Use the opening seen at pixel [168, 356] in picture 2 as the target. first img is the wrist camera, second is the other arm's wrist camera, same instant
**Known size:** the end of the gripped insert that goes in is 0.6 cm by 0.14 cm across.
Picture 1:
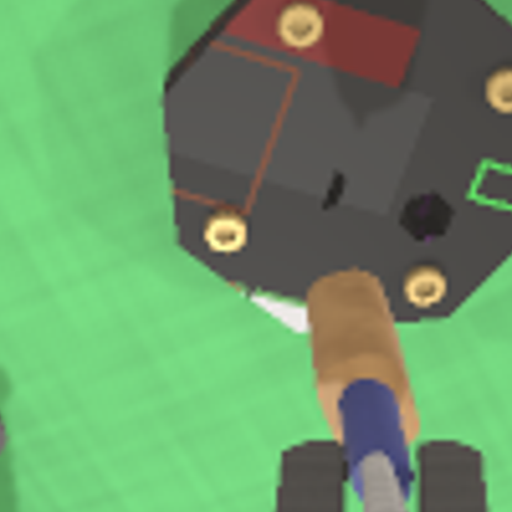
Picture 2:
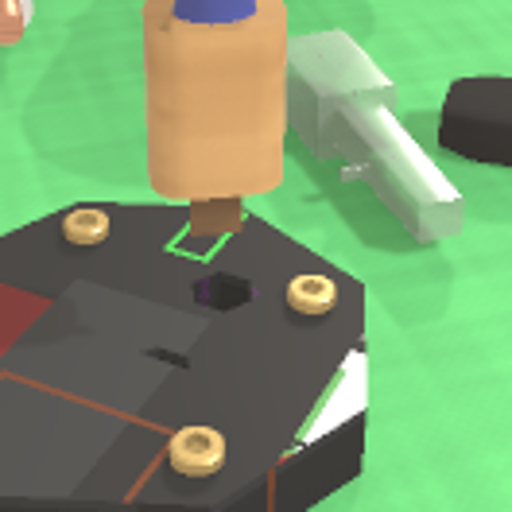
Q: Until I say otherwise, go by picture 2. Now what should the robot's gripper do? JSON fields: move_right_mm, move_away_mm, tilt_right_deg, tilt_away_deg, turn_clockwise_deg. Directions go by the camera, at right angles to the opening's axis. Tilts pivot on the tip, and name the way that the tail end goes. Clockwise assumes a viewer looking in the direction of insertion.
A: {"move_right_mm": -5.9, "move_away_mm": 1.0, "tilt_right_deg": 0, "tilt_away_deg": 0, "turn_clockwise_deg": 36}
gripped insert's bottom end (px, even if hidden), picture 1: (346, 290)
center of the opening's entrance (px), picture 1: (335, 191)
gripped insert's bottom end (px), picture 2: (215, 230)
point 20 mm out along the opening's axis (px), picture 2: (164, 222)
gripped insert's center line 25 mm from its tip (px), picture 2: (214, 34)
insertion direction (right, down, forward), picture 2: [-0.01, 0.84, 0.54]
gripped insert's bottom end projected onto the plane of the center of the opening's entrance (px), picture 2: (215, 360)
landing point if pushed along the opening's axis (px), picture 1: (335, 226)
